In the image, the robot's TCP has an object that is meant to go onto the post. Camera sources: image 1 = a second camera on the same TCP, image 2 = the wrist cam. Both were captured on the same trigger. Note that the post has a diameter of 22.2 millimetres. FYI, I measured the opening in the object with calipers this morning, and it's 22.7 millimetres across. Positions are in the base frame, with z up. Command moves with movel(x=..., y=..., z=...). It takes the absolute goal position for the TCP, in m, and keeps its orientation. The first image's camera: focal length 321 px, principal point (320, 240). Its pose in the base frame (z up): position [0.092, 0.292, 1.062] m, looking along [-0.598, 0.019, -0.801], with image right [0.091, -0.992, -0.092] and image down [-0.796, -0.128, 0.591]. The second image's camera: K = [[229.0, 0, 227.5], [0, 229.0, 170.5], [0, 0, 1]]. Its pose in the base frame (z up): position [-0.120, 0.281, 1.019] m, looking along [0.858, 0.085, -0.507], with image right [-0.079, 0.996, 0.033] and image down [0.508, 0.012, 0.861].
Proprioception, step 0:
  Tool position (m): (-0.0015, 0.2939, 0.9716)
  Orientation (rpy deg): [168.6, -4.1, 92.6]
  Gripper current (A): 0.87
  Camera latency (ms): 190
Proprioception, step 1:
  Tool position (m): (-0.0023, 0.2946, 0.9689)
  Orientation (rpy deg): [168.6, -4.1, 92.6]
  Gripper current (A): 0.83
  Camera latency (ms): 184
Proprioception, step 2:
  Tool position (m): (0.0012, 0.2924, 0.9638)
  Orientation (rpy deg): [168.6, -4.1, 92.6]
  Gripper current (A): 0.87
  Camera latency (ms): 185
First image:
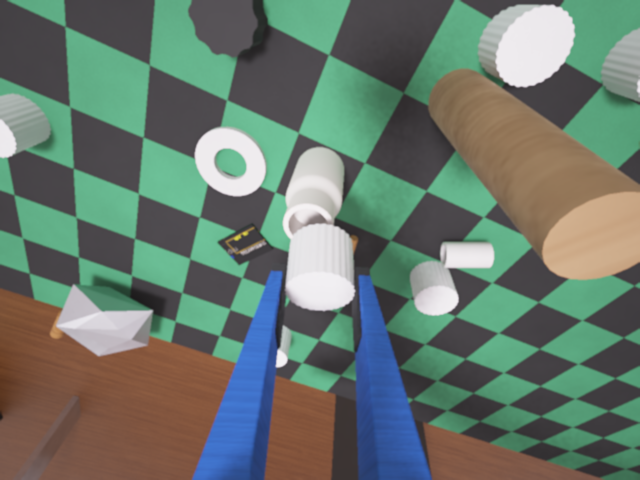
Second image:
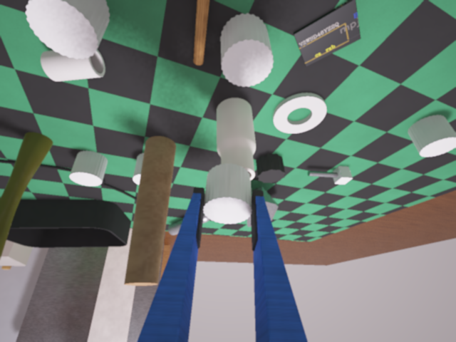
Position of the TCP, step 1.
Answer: (-0.0023, 0.2946, 0.9689)
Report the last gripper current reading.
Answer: 0.87 A
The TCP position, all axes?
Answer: (0.0012, 0.2924, 0.9638)
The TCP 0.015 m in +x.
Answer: movel(x=0.0162, y=0.2924, z=0.9638)
